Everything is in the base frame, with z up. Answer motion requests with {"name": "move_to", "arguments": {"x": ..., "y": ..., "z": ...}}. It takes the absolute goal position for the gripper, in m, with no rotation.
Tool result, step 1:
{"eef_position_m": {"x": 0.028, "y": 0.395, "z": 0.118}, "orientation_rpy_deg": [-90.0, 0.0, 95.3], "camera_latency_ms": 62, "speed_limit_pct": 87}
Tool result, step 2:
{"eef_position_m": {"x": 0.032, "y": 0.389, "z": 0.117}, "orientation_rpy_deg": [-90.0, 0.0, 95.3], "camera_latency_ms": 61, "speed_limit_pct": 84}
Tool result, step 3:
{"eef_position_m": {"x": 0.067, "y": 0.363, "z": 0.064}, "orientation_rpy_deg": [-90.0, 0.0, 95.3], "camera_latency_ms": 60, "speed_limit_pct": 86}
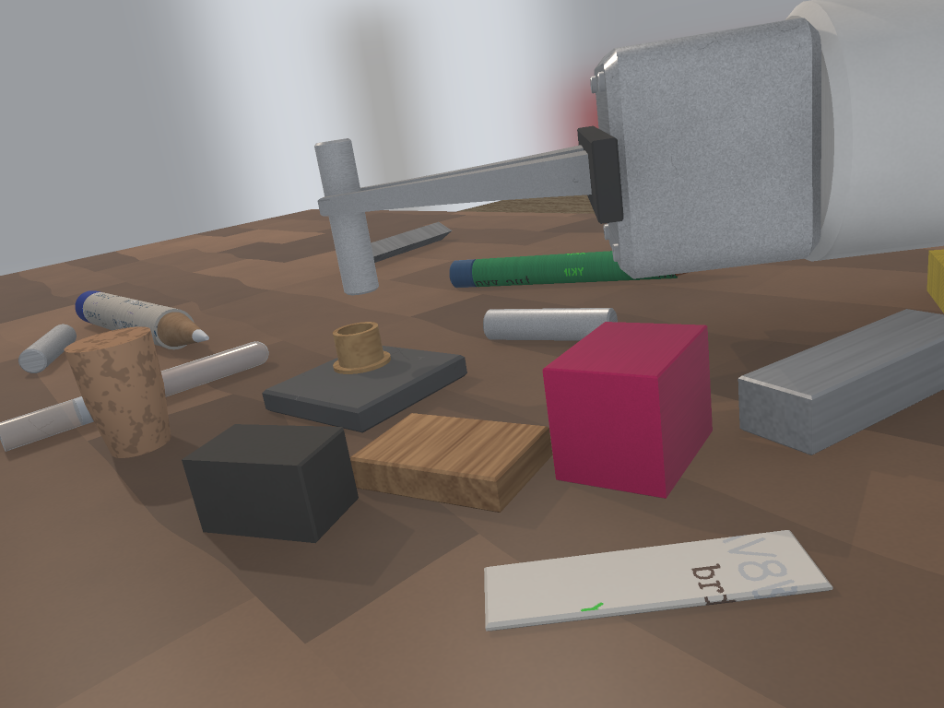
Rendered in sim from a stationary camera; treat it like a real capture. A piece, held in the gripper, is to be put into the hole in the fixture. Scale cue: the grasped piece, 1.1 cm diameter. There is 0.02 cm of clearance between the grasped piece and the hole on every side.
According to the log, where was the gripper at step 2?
{"x": 0.032, "y": 0.389, "z": 0.117}
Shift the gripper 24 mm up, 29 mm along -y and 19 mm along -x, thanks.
{"name": "move_to", "arguments": {"x": 0.048, "y": 0.334, "z": 0.088}}
